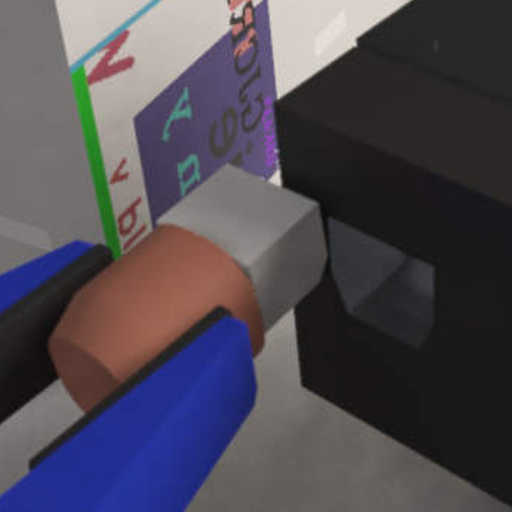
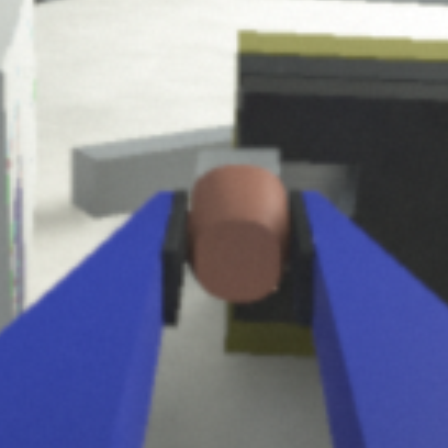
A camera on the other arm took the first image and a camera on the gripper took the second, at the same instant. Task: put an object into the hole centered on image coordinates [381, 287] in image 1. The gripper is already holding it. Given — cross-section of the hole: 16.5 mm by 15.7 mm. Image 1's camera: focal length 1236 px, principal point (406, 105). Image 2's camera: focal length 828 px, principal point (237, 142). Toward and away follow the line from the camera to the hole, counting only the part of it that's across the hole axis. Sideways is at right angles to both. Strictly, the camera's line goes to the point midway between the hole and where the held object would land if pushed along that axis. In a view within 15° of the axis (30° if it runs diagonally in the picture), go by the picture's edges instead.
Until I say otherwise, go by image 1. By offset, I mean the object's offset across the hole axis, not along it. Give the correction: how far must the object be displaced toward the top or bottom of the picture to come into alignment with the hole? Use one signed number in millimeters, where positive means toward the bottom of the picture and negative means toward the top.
+14.6 mm

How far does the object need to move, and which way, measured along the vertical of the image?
14.6 mm toward the bottom

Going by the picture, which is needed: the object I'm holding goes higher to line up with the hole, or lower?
lower

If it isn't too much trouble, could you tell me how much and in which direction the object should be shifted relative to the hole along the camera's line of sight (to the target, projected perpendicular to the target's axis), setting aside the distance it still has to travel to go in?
7.2 mm toward the camera

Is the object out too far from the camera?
Yes

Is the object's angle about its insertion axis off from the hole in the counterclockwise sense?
Yes.

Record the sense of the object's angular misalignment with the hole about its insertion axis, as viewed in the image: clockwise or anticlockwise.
anticlockwise

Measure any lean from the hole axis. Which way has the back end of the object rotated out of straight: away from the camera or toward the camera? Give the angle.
Away from the camera, 3°

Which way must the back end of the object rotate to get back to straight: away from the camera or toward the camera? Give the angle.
Toward the camera, 3°

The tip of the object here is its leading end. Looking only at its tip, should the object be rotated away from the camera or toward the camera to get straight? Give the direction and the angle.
Away from the camera, 3°

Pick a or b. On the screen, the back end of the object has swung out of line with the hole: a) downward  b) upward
a

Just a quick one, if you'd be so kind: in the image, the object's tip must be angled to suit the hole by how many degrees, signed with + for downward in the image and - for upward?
+2°
